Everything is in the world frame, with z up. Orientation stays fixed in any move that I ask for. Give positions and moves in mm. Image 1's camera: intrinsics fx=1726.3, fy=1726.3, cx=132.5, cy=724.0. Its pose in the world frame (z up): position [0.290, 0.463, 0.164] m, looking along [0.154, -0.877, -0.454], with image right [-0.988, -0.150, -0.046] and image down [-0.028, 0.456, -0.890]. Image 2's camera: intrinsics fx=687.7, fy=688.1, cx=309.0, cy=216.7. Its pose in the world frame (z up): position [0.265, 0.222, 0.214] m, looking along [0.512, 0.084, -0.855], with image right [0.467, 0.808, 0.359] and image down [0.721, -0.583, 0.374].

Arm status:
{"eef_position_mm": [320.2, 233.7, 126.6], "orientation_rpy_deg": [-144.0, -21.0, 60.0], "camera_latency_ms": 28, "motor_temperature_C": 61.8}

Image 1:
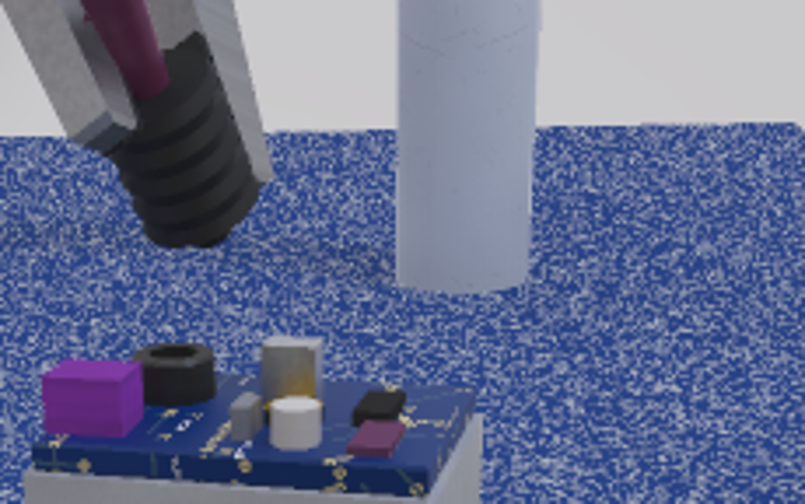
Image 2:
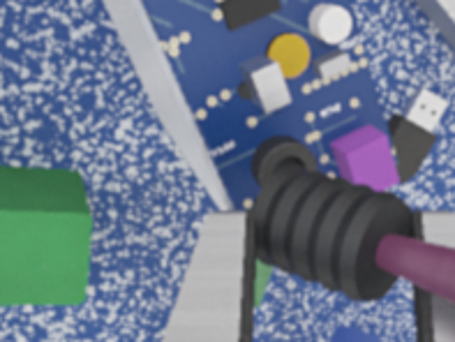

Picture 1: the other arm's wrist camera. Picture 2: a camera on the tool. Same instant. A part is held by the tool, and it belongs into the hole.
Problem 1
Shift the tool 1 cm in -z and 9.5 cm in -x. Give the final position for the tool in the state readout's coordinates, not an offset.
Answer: [225.2, 233.7, 116.6]

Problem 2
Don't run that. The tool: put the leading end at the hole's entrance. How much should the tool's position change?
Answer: [4.7, 8.2, -14.0]
